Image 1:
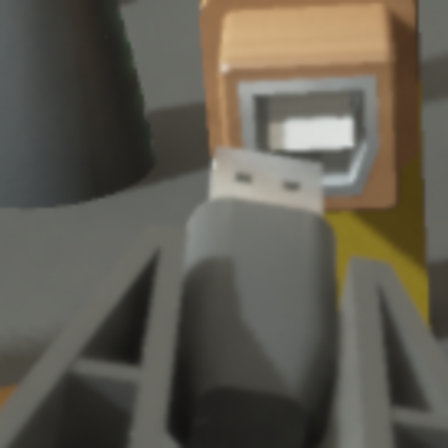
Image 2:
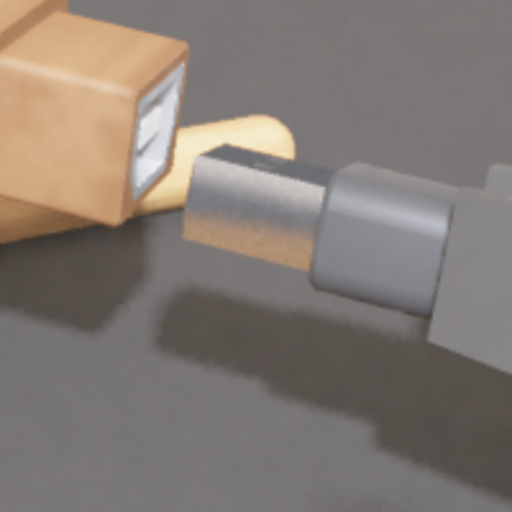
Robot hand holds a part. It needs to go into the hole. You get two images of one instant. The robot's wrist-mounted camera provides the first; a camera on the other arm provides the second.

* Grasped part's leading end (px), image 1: [261, 197]
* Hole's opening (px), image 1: [310, 139]
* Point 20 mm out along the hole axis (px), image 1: [310, 243]
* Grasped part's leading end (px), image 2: [199, 189]
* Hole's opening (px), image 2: [155, 133]
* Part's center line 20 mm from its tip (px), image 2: [421, 246]
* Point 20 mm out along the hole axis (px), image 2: [370, 188]
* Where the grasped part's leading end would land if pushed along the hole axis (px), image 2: [135, 173]
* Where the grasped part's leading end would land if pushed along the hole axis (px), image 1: [262, 167]
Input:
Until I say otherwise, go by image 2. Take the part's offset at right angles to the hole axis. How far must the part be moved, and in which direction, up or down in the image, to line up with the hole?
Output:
4 mm up
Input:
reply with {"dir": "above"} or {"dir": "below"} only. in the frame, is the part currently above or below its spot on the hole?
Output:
{"dir": "below"}
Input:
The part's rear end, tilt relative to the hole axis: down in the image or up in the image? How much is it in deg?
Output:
0°
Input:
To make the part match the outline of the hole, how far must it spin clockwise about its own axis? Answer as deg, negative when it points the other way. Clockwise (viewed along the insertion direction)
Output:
-13
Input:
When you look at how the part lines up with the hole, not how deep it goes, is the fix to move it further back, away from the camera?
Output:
Yes
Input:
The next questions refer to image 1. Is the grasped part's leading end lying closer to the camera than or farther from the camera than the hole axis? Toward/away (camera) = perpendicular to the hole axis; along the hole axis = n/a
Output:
Farther
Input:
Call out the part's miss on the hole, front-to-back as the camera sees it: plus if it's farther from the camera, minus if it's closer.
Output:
+3 mm
